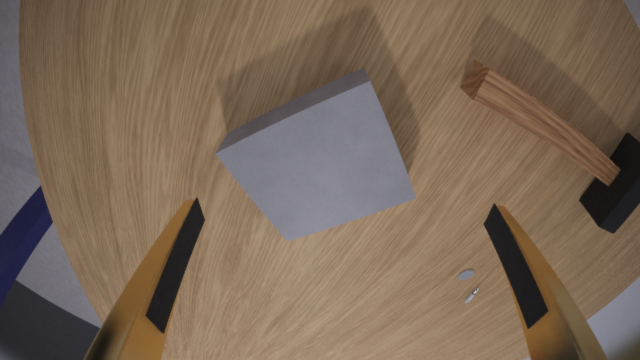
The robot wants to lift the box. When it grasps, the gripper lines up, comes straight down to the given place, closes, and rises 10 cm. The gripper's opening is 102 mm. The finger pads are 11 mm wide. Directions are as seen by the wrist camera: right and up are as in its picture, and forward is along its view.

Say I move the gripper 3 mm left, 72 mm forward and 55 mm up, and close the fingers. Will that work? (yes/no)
no

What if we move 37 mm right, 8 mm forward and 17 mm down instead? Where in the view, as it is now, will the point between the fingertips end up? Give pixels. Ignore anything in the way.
(444, 253)

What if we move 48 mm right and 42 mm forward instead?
(437, 202)

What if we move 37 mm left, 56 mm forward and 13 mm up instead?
(267, 175)

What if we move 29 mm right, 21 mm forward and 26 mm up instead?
(415, 144)

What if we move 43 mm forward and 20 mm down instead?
(341, 245)

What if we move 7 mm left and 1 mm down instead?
(330, 217)

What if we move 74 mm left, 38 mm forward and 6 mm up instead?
(188, 190)
